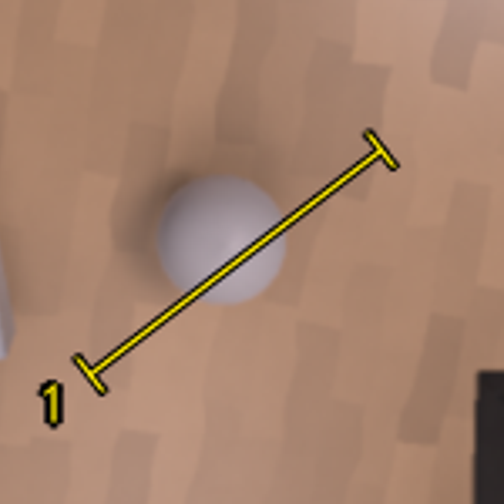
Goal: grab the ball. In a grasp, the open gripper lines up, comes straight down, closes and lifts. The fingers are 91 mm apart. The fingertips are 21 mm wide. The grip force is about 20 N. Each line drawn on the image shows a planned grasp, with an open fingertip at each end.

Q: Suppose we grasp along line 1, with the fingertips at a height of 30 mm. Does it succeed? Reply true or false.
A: false
